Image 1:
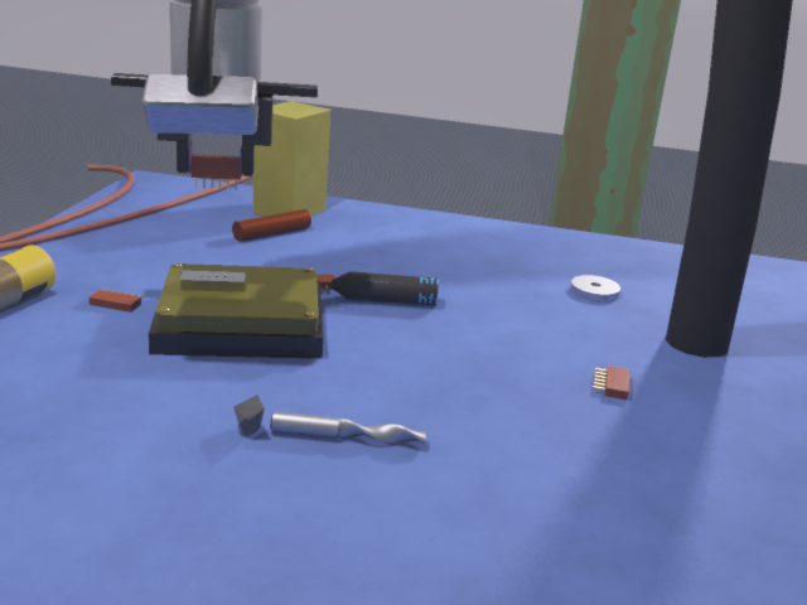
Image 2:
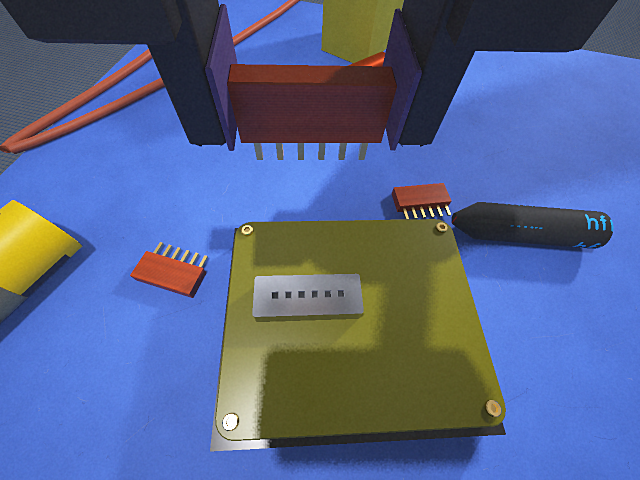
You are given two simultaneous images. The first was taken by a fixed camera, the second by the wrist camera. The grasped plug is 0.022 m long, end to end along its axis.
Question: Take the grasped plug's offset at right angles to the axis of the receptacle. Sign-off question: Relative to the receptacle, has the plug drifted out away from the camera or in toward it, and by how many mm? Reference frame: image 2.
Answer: Out away from the camera, 16.5 mm
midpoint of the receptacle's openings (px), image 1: (213, 276)
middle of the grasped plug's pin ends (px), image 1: (216, 188)
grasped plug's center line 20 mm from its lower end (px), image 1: (216, 158)
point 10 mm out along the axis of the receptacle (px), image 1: (213, 262)
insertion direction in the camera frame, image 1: [-0.08, 0.91, 0.40]
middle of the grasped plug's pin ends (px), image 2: (311, 157)
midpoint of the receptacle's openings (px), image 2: (308, 294)
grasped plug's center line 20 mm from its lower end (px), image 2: (312, 82)
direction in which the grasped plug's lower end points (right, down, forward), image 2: [-0.04, 0.49, 0.87]
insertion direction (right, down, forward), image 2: [-0.04, 0.49, 0.87]
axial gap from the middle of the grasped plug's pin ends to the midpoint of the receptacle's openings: 55.4 mm
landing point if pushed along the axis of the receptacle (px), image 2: (308, 255)
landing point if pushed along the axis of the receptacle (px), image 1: (216, 266)
